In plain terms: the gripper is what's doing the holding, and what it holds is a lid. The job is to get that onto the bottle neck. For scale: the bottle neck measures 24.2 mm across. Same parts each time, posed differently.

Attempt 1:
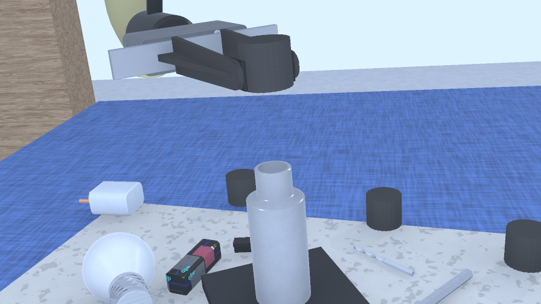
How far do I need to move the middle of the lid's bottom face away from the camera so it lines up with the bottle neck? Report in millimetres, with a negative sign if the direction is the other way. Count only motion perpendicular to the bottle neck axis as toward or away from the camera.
6
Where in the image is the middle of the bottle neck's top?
(272, 167)
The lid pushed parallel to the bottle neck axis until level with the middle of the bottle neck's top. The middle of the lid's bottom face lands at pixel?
(275, 170)

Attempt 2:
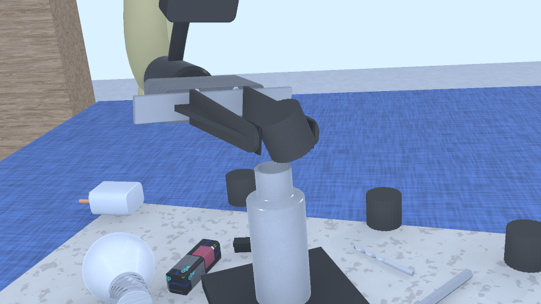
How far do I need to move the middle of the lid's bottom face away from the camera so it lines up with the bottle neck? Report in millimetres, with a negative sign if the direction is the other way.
-5
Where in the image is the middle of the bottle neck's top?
(272, 167)
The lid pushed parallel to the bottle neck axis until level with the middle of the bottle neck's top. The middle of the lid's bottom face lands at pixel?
(294, 162)

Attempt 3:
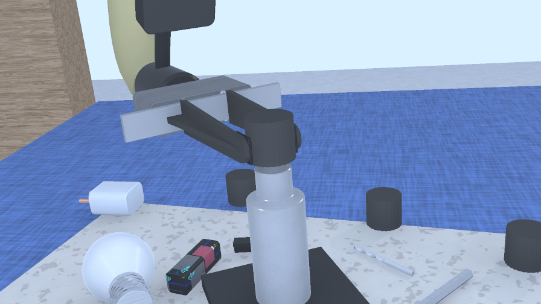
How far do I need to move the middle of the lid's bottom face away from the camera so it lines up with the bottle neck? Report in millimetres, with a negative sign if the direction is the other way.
0
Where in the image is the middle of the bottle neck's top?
(272, 167)
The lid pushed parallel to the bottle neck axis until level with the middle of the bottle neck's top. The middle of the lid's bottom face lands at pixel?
(272, 167)

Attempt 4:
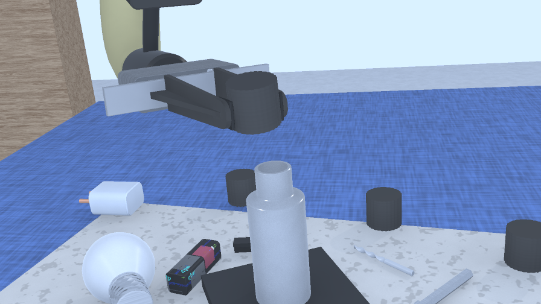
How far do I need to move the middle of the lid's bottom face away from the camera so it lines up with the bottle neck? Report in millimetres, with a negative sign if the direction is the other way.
4
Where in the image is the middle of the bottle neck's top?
(272, 167)
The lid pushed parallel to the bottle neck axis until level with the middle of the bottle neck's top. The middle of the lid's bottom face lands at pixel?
(261, 170)

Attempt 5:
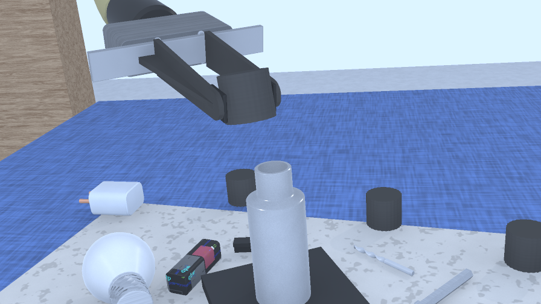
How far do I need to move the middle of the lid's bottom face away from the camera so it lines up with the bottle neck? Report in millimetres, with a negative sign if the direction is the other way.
16
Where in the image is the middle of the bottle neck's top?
(272, 167)
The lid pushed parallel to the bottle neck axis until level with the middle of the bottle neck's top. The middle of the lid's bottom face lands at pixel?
(256, 177)

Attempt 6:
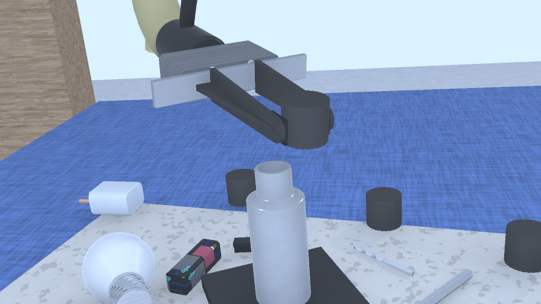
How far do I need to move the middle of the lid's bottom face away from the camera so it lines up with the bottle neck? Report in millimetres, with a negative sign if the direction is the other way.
-13
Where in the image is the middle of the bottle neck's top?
(272, 167)
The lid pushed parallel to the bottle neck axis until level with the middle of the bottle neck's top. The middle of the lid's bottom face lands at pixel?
(305, 157)
